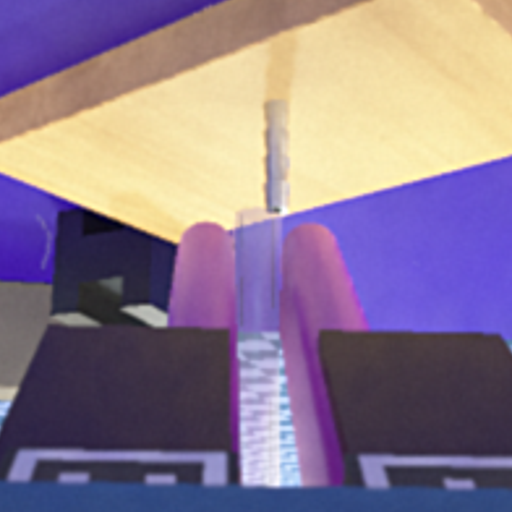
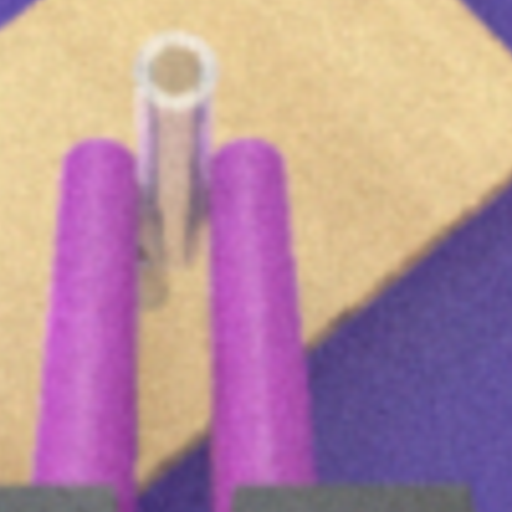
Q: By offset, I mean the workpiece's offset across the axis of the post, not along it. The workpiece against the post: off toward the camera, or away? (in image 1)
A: away
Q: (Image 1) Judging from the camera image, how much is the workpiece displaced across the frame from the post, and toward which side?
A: 3 mm toward the left
